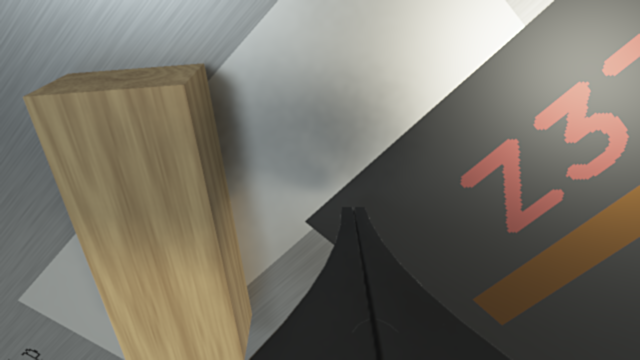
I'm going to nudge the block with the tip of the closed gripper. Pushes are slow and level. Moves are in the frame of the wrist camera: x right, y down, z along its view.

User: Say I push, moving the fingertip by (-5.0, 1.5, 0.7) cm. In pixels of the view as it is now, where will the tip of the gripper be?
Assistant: (164, 268)

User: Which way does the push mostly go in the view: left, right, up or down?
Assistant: left

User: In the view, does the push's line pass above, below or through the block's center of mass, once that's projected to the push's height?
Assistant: Below it

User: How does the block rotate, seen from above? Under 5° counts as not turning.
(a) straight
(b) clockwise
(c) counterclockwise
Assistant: b
